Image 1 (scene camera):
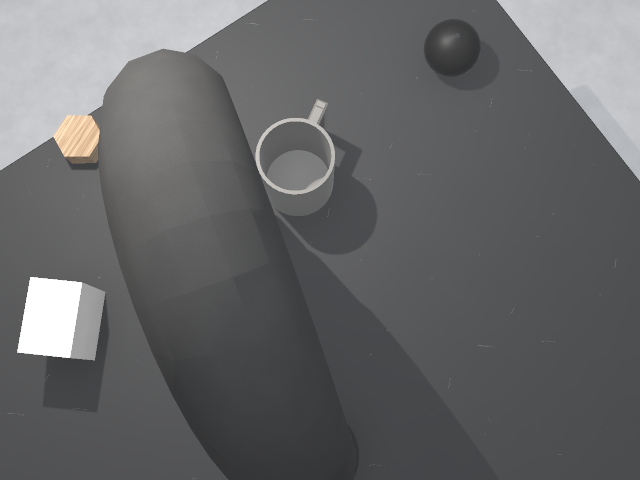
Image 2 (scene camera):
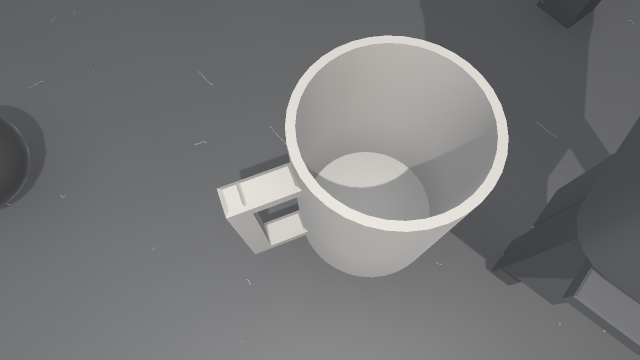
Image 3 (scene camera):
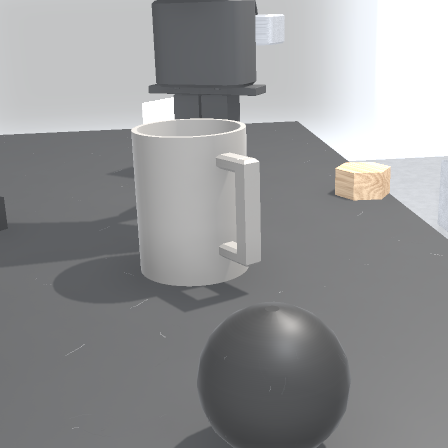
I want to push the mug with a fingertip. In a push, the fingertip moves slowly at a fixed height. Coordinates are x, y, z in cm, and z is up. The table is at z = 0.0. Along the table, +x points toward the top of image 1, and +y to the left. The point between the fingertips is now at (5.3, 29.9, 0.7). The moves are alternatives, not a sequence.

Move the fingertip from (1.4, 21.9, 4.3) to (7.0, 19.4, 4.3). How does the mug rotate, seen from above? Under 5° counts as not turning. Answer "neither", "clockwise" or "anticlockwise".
anticlockwise

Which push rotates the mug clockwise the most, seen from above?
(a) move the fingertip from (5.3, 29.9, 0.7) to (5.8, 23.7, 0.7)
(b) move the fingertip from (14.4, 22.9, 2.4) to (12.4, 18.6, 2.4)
(b)

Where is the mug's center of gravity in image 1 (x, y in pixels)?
(299, 165)

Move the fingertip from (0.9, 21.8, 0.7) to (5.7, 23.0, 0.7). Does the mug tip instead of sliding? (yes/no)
no

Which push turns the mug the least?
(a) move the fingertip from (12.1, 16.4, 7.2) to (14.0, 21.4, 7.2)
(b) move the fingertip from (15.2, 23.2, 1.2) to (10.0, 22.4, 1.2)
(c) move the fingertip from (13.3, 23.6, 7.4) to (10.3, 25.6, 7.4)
(b)

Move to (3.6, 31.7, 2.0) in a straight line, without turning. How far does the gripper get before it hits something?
All the way

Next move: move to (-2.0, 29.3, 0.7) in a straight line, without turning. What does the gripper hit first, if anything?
Nothing
